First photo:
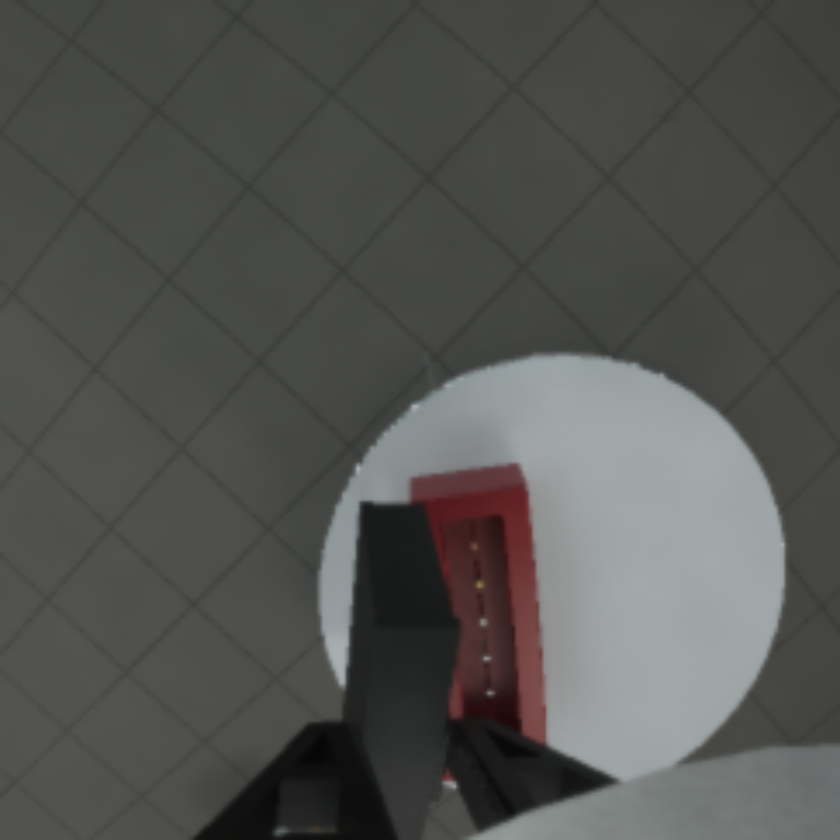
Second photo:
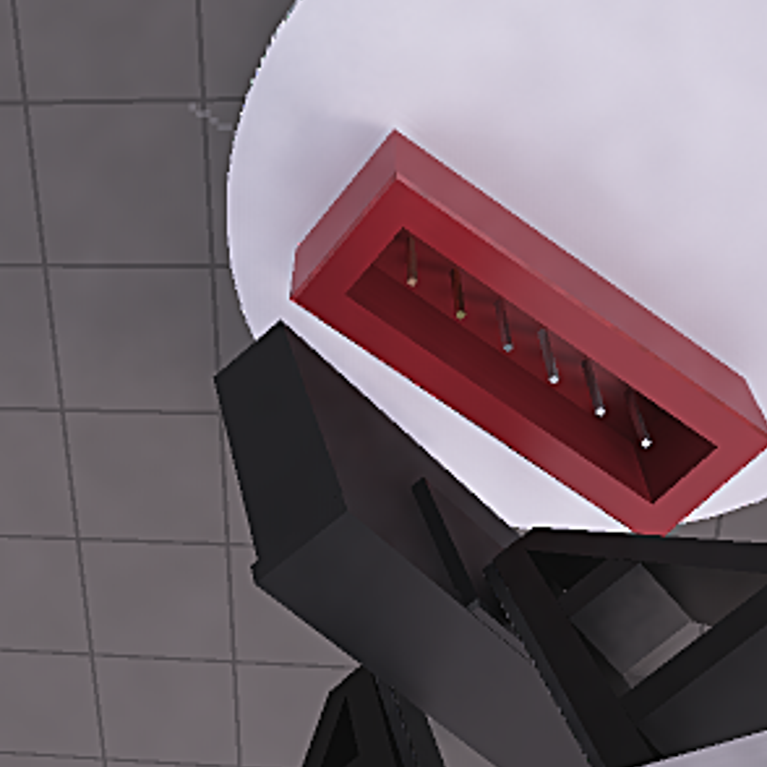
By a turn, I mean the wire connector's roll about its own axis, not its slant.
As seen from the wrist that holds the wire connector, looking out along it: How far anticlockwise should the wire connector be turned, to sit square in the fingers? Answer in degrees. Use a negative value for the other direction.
-3
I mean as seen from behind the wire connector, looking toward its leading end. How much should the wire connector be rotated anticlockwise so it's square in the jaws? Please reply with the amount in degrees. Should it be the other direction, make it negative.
-3
